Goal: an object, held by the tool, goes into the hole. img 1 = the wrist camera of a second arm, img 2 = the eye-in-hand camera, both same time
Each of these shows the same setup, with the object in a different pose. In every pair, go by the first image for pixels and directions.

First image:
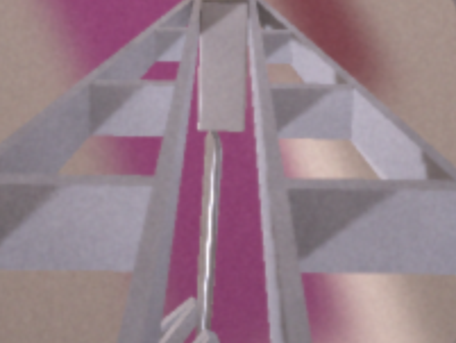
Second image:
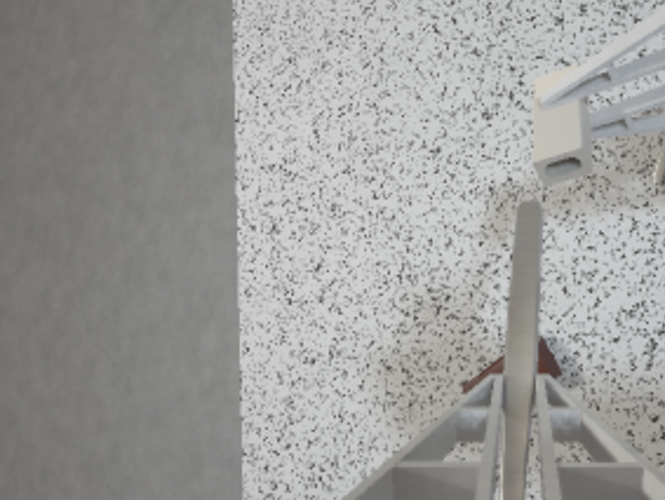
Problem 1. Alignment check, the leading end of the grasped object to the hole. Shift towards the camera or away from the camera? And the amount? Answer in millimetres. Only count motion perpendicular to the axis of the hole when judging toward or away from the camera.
Towards, 12 mm
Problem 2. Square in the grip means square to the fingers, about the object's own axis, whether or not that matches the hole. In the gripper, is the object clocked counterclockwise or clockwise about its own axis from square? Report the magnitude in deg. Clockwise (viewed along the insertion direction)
Counterclockwise, 6°
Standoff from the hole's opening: 15 mm

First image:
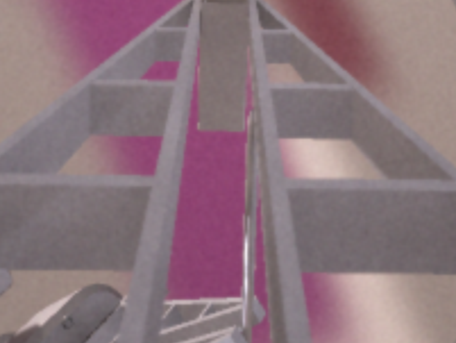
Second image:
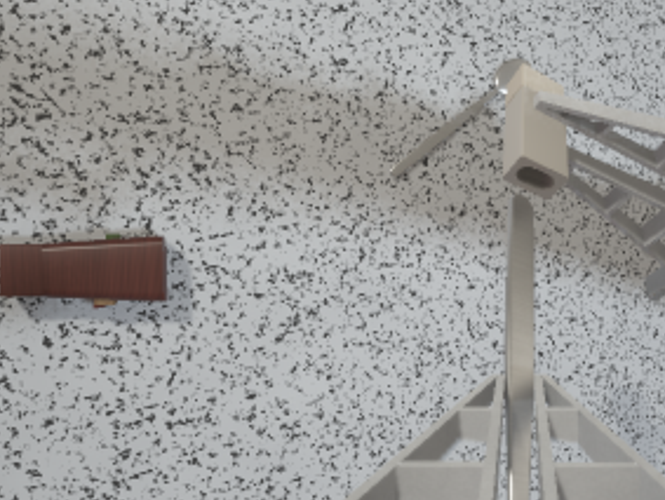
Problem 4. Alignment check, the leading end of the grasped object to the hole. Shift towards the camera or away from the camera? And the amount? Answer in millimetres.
0 mm
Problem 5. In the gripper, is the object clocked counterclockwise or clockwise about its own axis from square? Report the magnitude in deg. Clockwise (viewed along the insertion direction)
Clockwise, 31°
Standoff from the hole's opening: 1 mm

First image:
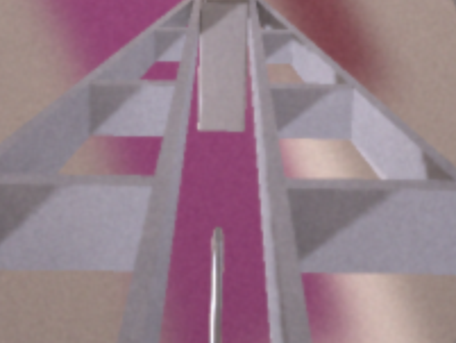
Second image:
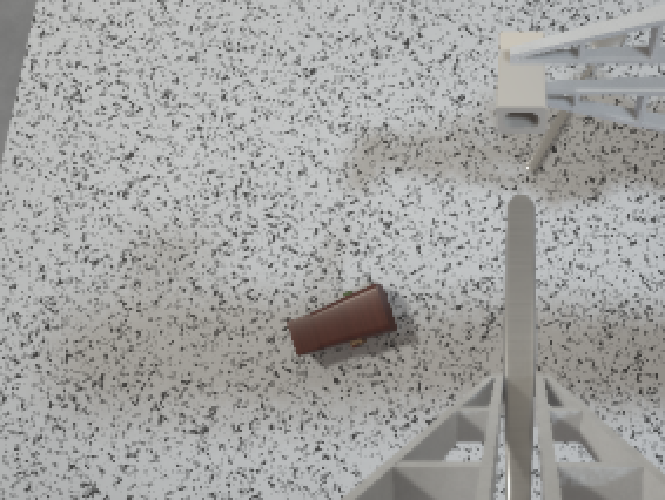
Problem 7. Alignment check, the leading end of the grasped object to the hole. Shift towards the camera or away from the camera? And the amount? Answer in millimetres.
0 mm
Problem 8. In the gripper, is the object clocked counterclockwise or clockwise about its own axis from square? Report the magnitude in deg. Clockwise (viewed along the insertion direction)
0°
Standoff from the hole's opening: 40 mm

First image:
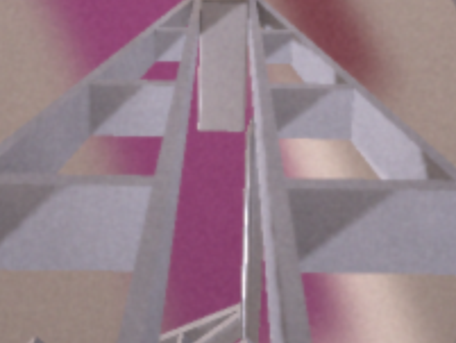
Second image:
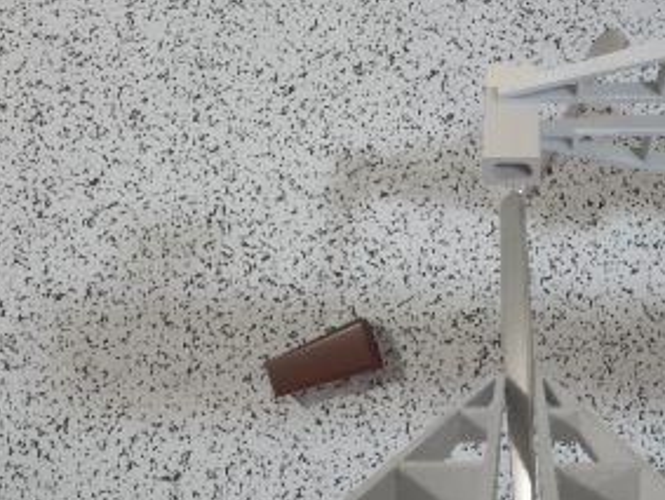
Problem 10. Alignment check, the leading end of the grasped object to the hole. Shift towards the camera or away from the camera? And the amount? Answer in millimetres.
0 mm
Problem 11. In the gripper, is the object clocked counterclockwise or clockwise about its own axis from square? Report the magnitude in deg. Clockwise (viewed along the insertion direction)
Counterclockwise, 28°
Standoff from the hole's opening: 1 mm
